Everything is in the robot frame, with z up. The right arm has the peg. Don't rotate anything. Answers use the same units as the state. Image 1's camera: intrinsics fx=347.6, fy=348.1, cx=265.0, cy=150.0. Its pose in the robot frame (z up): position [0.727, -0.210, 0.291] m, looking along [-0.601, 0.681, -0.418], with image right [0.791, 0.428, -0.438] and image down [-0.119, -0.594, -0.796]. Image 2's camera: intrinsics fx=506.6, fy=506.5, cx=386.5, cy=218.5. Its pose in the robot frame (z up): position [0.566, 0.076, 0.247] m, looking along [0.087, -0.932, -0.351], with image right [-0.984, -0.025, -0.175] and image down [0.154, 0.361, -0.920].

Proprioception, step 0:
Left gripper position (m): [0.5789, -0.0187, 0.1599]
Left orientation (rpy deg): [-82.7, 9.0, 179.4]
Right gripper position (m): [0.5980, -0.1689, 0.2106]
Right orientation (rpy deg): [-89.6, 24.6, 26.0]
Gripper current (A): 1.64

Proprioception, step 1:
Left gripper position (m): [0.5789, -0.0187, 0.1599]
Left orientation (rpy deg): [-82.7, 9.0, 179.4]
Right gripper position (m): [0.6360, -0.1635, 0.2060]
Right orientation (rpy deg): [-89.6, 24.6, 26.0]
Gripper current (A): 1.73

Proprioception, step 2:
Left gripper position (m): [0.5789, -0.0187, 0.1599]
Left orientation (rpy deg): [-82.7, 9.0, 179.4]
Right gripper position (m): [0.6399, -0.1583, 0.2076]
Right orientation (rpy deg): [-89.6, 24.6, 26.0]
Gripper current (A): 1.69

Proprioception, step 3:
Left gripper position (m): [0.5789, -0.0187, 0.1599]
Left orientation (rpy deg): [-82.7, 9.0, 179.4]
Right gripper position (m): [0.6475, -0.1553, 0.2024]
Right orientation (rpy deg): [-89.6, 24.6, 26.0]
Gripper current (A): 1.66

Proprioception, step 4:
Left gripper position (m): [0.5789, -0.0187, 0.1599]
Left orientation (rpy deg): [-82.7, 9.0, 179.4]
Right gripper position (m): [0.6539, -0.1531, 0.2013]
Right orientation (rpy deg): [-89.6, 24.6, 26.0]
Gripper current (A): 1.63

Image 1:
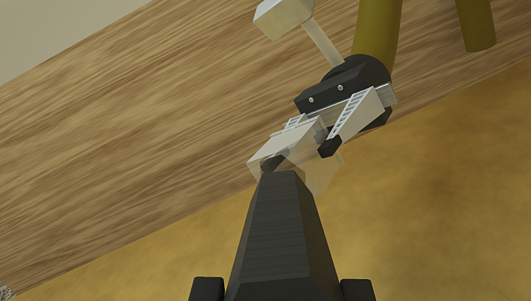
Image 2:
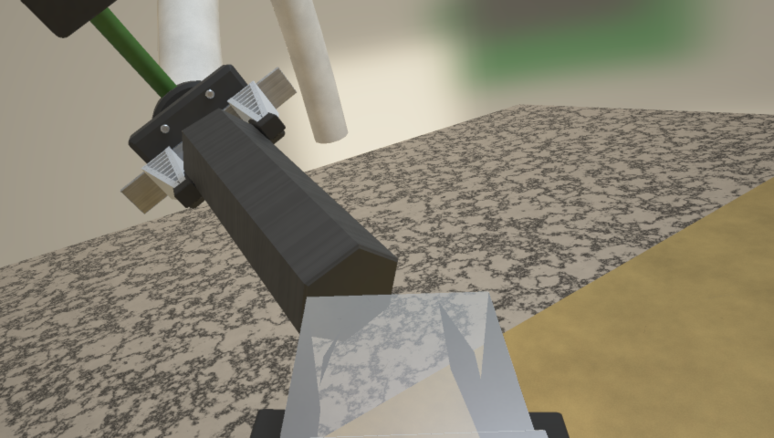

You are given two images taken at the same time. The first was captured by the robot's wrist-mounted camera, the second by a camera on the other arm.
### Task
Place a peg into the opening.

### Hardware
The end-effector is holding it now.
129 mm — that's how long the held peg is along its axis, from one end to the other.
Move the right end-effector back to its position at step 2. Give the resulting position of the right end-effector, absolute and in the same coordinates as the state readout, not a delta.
[0.6399, -0.1583, 0.2076]
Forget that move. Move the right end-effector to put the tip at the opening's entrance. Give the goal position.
[0.6392, -0.1268, 0.1959]
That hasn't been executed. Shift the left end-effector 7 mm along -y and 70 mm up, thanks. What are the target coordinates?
[0.5789, -0.0257, 0.2299]
